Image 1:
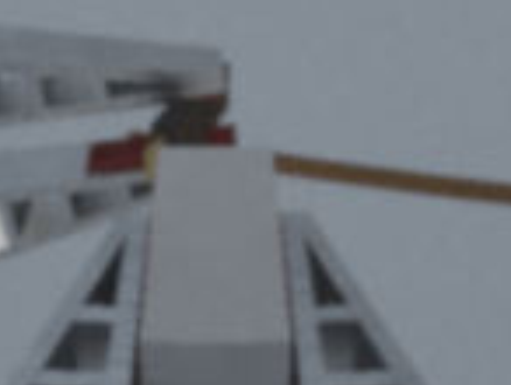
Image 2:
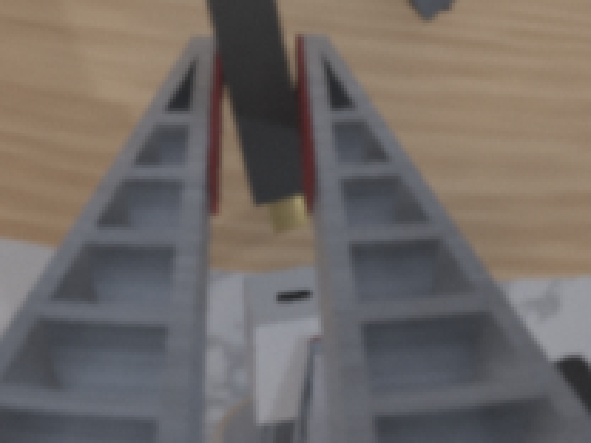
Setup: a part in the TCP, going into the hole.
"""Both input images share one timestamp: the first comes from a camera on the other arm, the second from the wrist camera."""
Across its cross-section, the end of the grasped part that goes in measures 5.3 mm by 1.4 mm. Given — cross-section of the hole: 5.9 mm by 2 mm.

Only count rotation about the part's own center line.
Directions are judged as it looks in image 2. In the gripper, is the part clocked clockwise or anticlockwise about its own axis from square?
Anticlockwise
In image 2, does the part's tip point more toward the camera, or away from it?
Away
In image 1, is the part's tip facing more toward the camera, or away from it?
Toward
